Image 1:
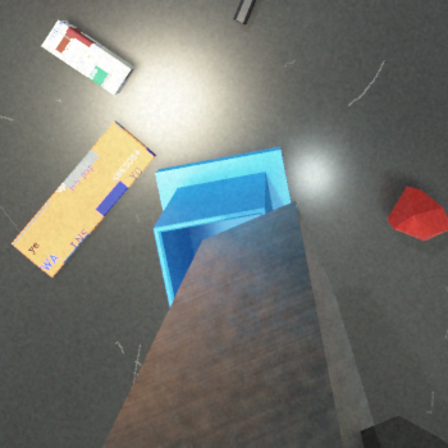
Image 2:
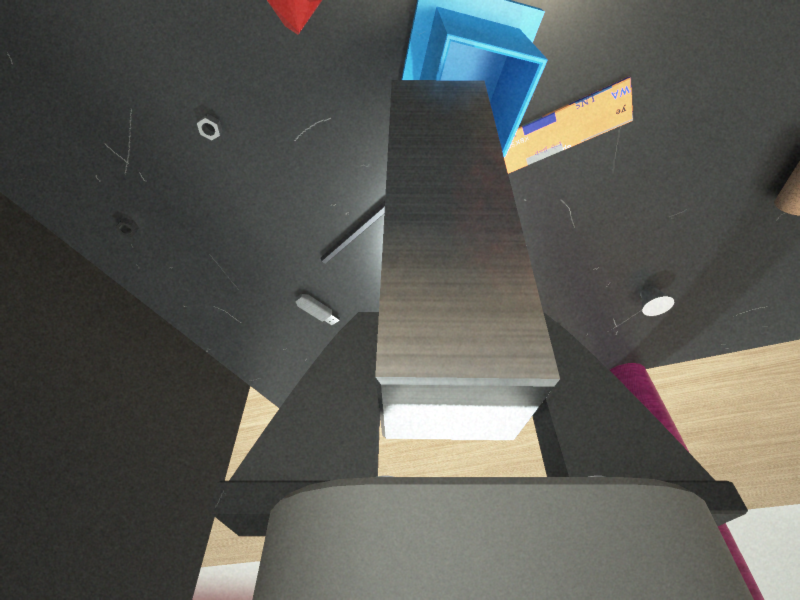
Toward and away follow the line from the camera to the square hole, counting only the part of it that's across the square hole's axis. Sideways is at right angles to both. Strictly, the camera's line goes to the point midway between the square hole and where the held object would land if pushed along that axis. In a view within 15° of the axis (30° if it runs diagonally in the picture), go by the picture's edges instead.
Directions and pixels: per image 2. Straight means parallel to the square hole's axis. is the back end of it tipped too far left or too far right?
left
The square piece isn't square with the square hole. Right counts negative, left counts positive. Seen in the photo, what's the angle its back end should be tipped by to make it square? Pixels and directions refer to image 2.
-4°
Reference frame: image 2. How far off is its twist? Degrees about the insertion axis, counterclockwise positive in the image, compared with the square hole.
+12
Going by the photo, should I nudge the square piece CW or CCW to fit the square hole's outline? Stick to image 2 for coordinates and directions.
Nudge it 12° CW.
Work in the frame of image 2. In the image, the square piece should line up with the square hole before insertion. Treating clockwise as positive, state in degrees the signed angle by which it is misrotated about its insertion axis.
-12°
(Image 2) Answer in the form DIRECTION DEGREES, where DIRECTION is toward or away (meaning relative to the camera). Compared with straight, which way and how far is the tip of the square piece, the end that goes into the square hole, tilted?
toward 5
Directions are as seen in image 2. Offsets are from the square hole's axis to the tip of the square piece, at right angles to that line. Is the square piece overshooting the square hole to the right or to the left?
left
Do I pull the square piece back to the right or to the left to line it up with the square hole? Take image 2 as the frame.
right
